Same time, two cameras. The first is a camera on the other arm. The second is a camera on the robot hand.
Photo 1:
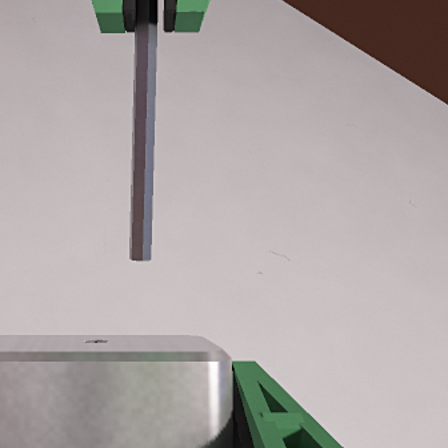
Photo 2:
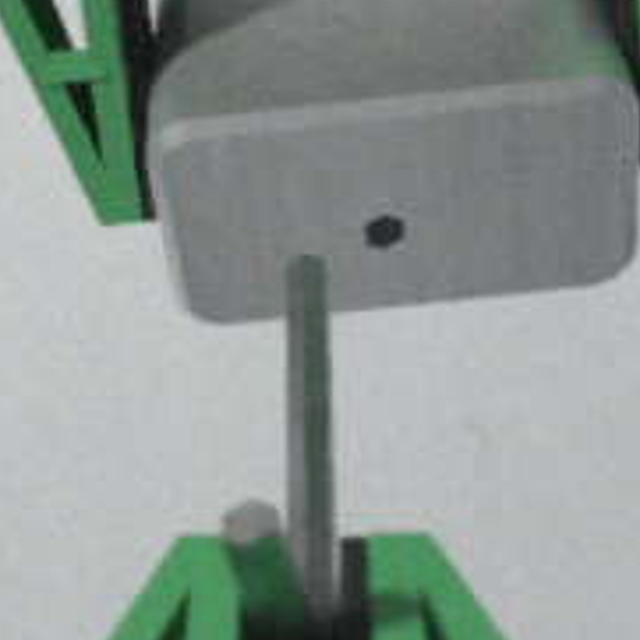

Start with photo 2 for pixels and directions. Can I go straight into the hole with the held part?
Not yet. Swing the held part's rear end 6° away from the viewer, pivoting on its tip. Twist it 7° clockwise, as seen from its rear end. Shift the held part 6.5 mm to the right and 7.8 mm away from the viewer. Then slide it straight in.
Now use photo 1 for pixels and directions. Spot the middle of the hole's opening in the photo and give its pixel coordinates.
[95, 341]
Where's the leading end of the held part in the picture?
[140, 260]
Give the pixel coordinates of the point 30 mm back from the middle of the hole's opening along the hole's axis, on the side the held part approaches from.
[95, 151]
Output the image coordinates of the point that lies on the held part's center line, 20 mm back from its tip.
[143, 121]
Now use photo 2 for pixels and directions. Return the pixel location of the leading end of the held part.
[307, 269]
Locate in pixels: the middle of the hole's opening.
[385, 233]
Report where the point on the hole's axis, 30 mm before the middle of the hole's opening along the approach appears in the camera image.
[418, 505]
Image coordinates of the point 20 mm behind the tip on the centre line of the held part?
[310, 445]
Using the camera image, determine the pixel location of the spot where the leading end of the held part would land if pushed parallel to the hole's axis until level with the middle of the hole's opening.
[301, 168]
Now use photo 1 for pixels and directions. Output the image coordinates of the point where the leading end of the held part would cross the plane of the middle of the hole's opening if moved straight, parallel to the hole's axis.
[140, 347]
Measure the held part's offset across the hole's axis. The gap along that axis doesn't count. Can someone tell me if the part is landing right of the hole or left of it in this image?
It's landing right of it.
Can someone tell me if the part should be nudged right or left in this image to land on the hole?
It should be nudged left.
